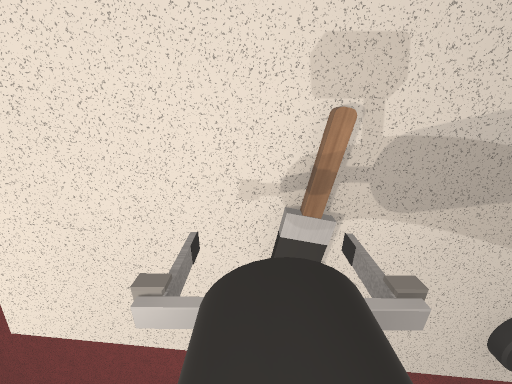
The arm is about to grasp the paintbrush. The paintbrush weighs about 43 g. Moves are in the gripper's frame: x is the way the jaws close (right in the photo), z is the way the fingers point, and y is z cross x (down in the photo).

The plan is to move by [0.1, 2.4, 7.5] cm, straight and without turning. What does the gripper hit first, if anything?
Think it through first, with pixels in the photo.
Path of the gripper's tip: [271, 241] to [265, 218]
Height above the table: 7.2 cm to -0.2 cm
After 6.3 cm, a finger hits the paintbrush at [316, 218].
Answer: The paintbrush

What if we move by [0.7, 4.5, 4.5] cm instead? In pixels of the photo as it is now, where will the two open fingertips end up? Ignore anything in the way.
[223, 253] and [323, 254]

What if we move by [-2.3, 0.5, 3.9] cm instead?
[182, 218] and [295, 219]

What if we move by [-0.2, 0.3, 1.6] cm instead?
[202, 231] and [330, 232]

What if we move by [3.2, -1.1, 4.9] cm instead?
[251, 196] and [360, 197]

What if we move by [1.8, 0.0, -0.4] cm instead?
[226, 243] and [374, 245]

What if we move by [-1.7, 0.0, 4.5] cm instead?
[192, 209] and [302, 210]

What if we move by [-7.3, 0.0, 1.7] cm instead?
[100, 224] and [230, 225]
